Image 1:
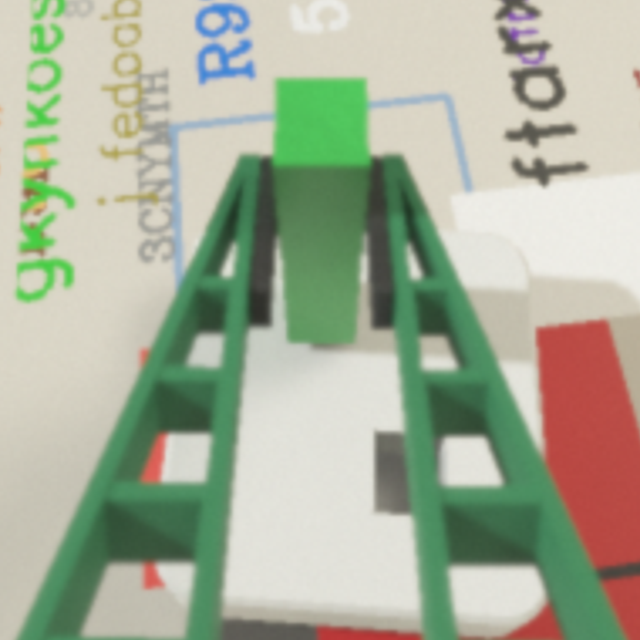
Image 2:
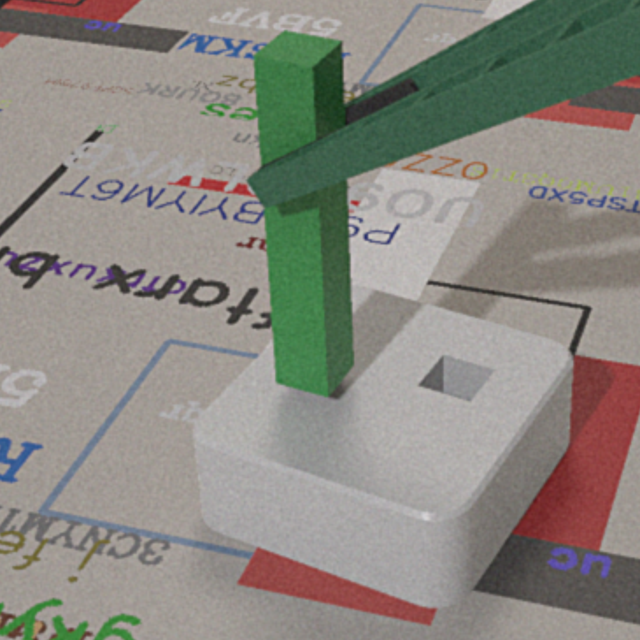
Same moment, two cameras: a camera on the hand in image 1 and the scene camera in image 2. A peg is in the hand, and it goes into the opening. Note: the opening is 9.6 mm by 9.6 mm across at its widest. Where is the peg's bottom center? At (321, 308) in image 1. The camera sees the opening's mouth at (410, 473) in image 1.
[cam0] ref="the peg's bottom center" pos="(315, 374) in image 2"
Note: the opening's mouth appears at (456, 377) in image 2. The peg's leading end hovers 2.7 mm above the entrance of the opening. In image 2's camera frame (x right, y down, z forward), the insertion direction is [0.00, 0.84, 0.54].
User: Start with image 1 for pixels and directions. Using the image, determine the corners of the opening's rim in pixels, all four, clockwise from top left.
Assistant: (374, 430), (446, 434), (448, 518), (372, 513)
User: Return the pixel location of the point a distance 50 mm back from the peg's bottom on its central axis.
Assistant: (321, 152)
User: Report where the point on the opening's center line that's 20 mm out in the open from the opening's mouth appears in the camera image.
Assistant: (421, 437)
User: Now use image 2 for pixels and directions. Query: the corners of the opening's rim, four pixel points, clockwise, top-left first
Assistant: (443, 354), (495, 369), (470, 401), (417, 385)
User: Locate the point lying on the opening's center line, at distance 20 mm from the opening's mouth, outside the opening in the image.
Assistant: (457, 274)
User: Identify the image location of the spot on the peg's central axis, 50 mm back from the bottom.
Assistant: (300, 94)
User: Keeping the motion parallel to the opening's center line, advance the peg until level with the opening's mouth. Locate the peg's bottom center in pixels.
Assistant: (316, 387)
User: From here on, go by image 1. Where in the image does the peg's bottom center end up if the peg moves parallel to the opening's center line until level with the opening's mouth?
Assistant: (321, 314)
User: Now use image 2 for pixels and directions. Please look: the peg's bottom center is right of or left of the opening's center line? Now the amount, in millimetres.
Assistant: left, 22.9 mm
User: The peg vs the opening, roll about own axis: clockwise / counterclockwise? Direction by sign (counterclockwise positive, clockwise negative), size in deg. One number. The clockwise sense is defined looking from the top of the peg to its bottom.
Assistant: 3
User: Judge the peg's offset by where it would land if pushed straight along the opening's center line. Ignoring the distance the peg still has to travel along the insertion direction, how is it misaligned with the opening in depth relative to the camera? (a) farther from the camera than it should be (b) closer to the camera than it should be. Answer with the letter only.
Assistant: b
